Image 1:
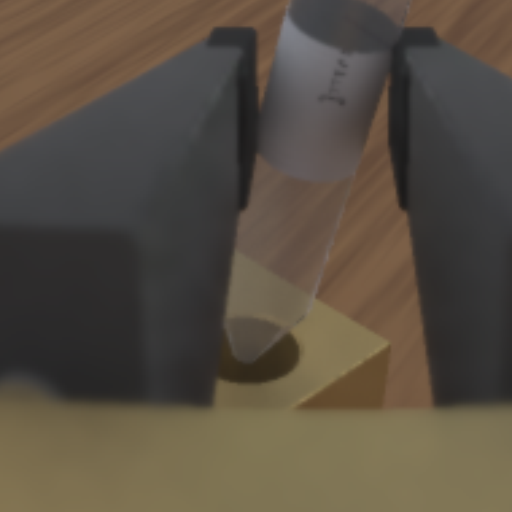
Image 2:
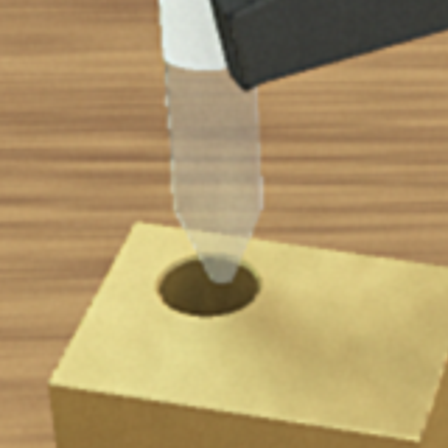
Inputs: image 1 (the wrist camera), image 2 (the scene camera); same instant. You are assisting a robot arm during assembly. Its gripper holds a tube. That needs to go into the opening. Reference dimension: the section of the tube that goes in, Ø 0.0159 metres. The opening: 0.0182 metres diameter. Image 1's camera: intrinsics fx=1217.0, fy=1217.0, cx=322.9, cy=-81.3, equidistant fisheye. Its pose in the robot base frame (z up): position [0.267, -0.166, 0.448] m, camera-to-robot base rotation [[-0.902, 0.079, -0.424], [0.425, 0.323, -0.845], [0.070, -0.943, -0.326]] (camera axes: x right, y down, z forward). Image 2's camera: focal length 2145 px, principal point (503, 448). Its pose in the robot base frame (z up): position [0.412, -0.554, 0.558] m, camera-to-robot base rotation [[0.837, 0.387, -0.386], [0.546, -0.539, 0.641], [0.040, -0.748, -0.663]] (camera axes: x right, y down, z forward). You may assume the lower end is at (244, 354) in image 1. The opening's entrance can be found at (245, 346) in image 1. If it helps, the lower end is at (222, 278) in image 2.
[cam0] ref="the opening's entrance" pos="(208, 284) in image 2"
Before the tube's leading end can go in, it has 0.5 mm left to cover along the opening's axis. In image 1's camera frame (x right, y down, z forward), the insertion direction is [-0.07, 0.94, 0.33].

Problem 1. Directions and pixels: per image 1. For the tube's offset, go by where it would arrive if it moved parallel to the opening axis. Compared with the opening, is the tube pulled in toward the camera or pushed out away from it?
Pulled in
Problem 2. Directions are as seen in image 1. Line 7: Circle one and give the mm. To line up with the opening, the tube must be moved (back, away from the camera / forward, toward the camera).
Back, away from the camera, 3 mm
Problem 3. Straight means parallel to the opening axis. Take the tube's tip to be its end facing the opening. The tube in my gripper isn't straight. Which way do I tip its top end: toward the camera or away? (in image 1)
Away from the camera.
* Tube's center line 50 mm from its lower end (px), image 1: (317, 111)
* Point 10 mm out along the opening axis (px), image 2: (205, 240)
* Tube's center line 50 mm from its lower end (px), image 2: (208, 17)
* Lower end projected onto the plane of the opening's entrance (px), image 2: (222, 280)
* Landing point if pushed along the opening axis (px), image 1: (244, 356)
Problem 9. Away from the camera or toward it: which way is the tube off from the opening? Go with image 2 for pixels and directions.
away
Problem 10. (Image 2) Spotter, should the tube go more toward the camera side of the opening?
Yes
